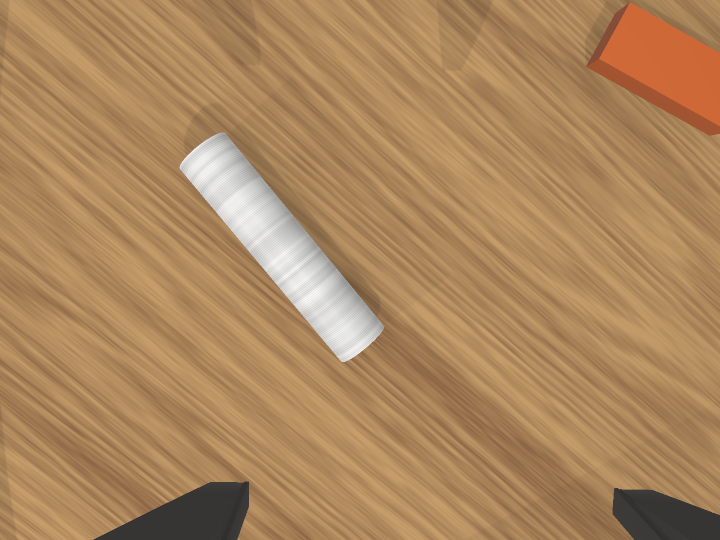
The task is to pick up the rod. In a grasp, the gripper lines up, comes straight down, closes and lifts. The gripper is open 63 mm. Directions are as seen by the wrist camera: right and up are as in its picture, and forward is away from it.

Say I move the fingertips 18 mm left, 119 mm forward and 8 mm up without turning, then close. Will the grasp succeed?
No.

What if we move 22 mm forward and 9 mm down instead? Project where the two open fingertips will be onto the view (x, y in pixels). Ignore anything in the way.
(268, 495) and (568, 501)

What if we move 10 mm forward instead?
(258, 474) and (591, 480)

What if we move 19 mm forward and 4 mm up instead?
(266, 438) and (572, 444)

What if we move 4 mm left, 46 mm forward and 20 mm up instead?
(269, 344) and (520, 350)
